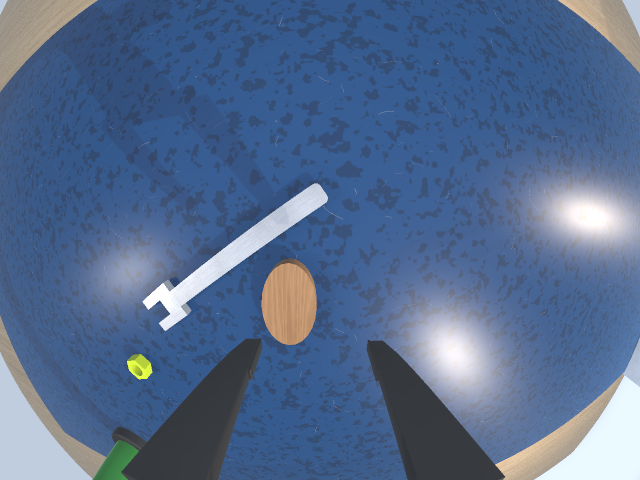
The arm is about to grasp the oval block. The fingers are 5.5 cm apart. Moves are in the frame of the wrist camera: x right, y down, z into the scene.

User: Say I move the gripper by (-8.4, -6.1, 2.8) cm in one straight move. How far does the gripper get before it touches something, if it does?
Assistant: All the way
